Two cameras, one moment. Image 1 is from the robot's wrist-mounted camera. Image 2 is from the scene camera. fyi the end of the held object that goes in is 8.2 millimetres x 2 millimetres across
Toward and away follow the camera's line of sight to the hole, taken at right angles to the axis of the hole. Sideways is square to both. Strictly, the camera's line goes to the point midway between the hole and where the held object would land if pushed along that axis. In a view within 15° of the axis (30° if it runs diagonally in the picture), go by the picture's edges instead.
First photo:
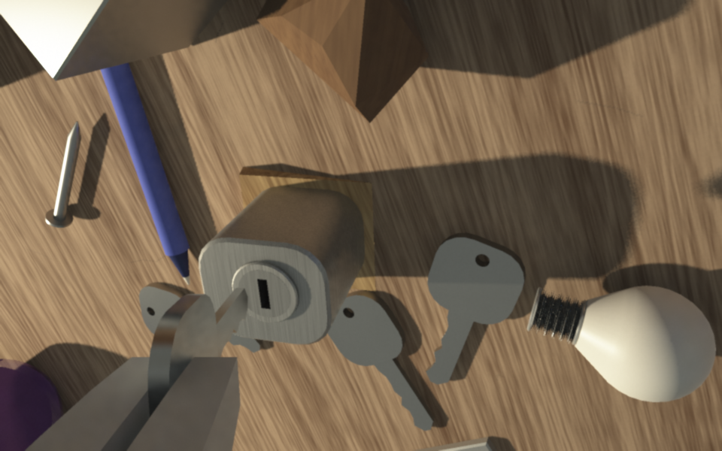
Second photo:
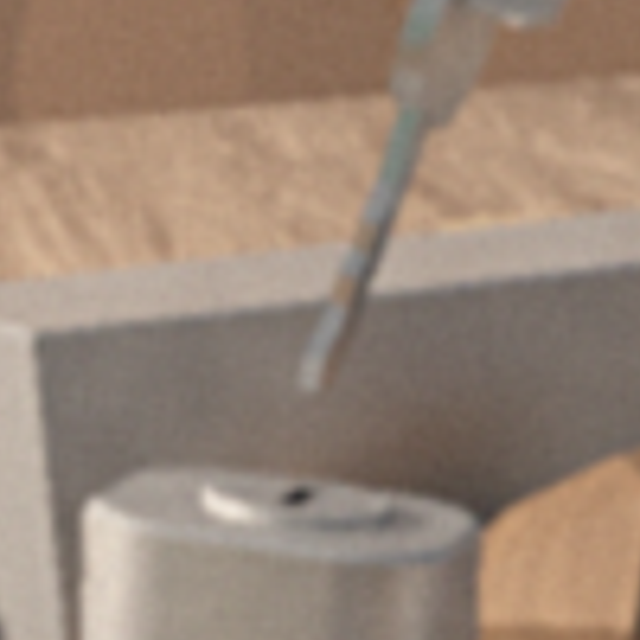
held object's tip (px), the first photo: (243, 301)
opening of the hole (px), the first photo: (264, 294)
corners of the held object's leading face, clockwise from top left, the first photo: (239, 296), (247, 296), (247, 306), (239, 306)
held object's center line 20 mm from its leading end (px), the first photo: (222, 330)
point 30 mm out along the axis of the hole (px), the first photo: (206, 371)
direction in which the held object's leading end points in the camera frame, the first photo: [0.00, -0.17, 0.99]
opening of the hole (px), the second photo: (298, 496)
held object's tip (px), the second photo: (309, 390)
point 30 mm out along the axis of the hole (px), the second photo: (311, 196)
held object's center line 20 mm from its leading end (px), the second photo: (381, 205)
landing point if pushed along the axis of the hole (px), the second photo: (305, 488)
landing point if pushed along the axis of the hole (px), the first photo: (260, 279)
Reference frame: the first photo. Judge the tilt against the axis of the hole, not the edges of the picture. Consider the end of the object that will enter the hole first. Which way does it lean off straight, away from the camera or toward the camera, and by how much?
Away from the camera, 22°
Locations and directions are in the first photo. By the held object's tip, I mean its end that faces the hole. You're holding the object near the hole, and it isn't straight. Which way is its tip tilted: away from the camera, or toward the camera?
away
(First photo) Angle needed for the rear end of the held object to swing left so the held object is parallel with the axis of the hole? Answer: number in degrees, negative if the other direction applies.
1
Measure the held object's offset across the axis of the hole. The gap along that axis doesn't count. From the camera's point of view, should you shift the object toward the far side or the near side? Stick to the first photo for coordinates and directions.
The far side
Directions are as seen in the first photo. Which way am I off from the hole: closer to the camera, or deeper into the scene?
Closer to the camera.
